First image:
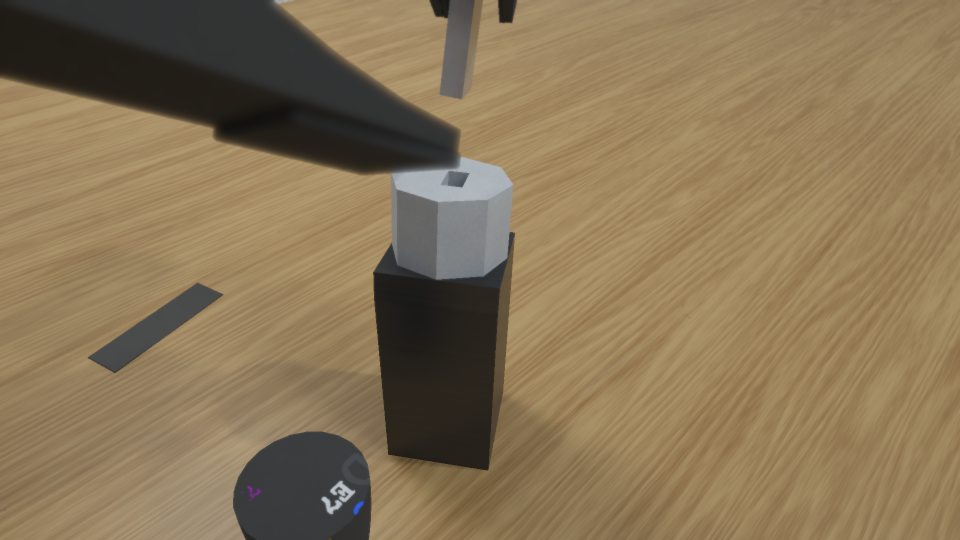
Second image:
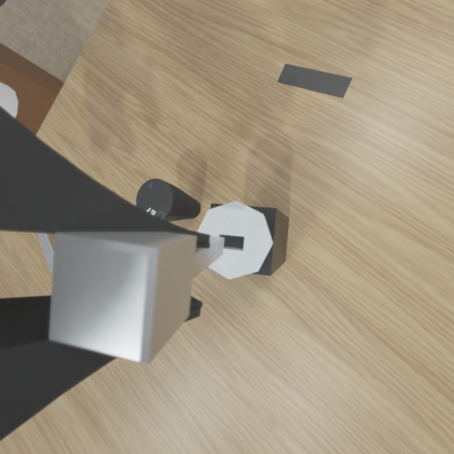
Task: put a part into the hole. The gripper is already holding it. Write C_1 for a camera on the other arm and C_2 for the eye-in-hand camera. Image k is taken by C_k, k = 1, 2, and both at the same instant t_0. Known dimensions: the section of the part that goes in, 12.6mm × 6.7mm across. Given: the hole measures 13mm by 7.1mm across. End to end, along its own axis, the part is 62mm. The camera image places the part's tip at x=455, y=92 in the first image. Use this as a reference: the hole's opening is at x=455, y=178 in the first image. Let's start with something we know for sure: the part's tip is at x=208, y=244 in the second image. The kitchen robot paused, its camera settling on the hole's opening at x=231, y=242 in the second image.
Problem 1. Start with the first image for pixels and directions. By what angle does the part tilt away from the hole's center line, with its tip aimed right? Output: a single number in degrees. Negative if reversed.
-5
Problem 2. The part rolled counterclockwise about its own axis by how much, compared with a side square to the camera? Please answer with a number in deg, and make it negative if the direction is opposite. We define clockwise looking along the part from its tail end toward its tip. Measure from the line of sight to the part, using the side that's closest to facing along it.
-11
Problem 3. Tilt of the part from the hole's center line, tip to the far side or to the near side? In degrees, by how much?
Far side, 1 degree
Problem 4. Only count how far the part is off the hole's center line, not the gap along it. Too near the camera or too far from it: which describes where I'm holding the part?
Too near the camera.
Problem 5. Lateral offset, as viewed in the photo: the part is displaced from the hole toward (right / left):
Left
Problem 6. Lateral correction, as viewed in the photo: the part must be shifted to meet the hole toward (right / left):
Right
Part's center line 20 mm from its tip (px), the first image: x=464, y=21
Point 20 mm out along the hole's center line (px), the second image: x=223, y=244
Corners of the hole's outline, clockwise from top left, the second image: x=219, y=234, x=244, y=236, x=243, y=250, x=218, y=248
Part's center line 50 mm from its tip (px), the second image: x=139, y=278
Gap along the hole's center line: 29.0 mm
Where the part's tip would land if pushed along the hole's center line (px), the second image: x=223, y=241
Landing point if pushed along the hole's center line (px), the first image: x=452, y=183
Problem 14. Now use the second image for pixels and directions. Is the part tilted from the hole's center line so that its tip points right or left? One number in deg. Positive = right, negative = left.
0
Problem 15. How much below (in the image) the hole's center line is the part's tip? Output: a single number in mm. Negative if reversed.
-0.5
